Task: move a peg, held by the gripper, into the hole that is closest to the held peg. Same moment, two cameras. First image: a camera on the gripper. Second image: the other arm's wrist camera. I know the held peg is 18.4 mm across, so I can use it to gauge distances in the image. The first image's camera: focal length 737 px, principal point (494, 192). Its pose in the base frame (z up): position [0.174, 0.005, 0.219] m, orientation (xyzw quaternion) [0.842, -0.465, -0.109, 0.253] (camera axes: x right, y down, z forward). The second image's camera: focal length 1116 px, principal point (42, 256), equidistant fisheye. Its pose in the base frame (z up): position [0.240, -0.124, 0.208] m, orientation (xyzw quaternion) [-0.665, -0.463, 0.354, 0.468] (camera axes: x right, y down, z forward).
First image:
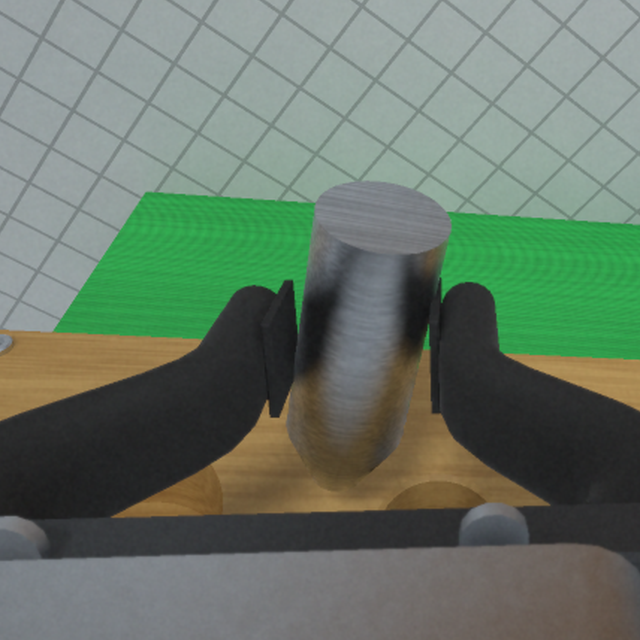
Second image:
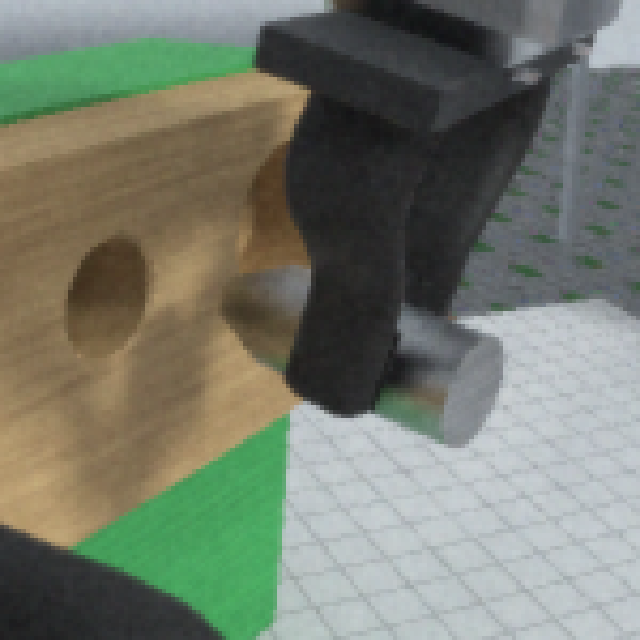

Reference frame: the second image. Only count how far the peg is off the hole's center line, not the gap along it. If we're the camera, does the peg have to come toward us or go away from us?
toward us

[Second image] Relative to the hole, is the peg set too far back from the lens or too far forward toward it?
Too far back from the lens, 17.1 mm.
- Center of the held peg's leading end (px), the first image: (337, 469)
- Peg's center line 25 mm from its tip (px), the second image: (345, 341)
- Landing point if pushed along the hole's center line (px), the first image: (337, 519)
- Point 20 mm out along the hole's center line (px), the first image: (449, 455)

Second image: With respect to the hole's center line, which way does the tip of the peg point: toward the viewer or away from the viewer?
Away

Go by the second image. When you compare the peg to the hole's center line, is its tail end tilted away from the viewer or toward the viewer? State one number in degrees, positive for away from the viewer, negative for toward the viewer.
-5
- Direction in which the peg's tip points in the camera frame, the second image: [-0.63, -0.27, 0.73]
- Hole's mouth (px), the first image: (440, 530)
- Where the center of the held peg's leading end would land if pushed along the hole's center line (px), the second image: (176, 282)

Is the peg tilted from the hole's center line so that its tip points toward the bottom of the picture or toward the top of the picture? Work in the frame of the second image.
Up
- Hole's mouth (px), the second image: (112, 300)
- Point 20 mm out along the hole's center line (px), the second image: (203, 326)
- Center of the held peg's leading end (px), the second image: (235, 297)

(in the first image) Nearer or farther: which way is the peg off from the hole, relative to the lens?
Farther

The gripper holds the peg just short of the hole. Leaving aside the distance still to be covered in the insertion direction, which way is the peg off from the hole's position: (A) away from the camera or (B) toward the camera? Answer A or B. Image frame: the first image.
A
